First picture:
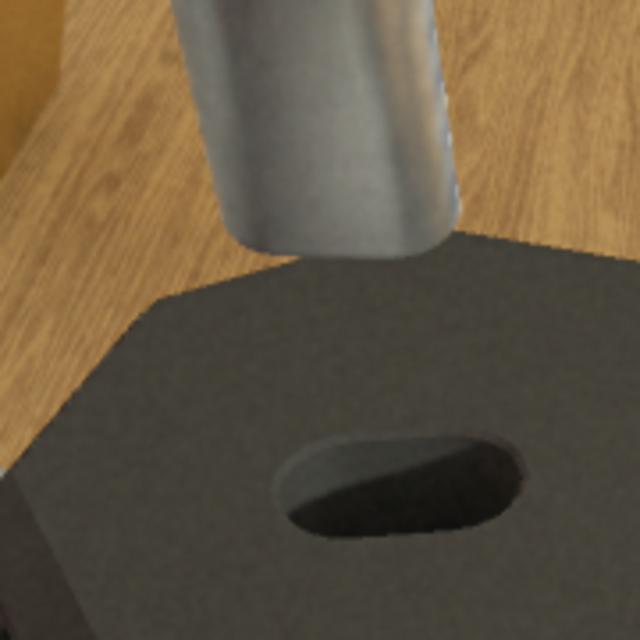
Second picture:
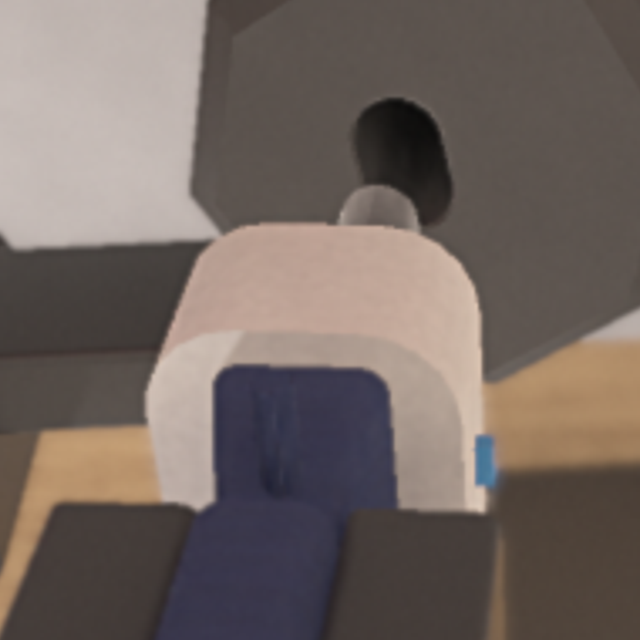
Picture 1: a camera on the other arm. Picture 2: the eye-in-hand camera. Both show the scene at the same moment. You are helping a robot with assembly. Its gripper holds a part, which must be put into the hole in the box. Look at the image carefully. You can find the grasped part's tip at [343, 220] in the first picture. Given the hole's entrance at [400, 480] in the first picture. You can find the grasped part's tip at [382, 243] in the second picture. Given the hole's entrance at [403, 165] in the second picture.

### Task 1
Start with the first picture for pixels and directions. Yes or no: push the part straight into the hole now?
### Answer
No. Roll the part 10° anticlockwise, as seen from its rear end. Then push it straight in.
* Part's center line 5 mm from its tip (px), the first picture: [316, 81]
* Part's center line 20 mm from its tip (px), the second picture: [339, 422]
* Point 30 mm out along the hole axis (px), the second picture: [342, 417]
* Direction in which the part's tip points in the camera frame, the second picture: [0.04, -0.68, 0.73]
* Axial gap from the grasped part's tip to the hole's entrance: 11.1 mm
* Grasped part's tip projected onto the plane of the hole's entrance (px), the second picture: [402, 160]
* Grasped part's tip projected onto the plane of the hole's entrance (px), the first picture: [390, 481]
